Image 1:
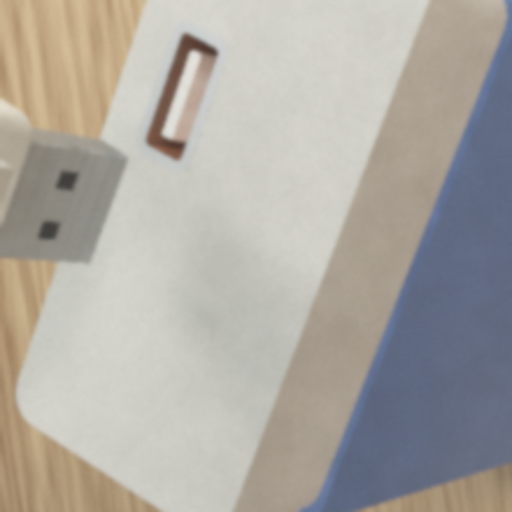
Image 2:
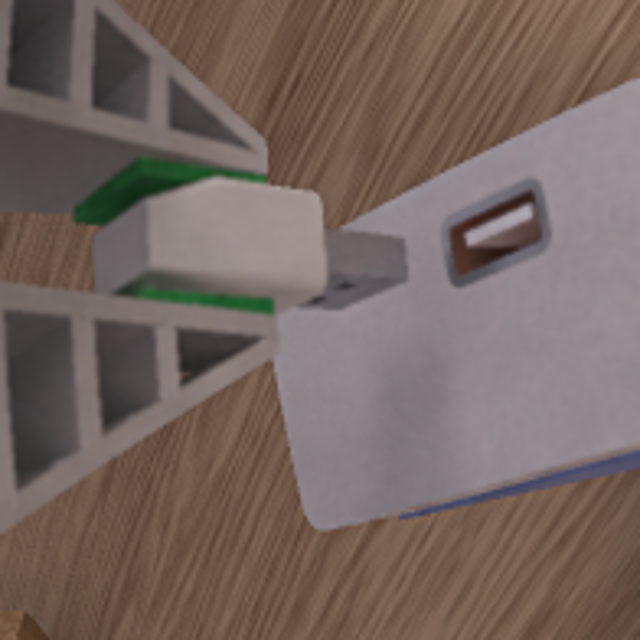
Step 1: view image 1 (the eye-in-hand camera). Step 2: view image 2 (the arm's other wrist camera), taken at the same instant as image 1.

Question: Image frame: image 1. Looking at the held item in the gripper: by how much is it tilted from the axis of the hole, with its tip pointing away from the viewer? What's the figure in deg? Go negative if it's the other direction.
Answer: -5
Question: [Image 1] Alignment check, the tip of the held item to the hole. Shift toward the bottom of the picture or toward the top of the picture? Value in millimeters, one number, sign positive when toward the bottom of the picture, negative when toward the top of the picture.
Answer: -11.9
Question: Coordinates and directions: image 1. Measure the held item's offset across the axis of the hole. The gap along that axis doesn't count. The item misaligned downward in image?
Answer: Yes
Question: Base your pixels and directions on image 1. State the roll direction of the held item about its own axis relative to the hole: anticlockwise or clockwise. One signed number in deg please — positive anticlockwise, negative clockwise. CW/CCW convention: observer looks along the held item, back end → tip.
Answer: -1
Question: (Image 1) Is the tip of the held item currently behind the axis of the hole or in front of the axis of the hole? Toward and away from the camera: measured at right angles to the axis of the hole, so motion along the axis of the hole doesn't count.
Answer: behind
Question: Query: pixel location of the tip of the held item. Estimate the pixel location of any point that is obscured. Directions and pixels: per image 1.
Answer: [97, 202]
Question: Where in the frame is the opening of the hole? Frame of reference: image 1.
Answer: [181, 97]
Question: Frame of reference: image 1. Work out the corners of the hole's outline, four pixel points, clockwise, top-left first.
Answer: [183, 30], [220, 49], [180, 163], [144, 143]
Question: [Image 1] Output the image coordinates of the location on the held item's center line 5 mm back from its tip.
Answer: [50, 196]
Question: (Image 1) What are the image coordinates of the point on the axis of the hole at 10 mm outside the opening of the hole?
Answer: [100, 80]
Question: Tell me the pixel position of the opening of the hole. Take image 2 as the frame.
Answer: [493, 234]
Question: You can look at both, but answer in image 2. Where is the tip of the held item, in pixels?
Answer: [371, 274]
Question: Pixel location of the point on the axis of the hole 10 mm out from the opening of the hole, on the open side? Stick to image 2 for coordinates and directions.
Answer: [419, 232]
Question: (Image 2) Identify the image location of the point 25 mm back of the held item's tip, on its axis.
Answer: [161, 255]
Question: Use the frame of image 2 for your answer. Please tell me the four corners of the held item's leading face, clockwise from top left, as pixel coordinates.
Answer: [336, 269], [406, 236], [410, 281], [339, 311]
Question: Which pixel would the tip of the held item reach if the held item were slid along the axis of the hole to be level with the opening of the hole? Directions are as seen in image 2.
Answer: [416, 274]
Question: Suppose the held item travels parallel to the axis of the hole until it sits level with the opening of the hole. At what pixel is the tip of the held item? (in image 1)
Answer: [147, 206]
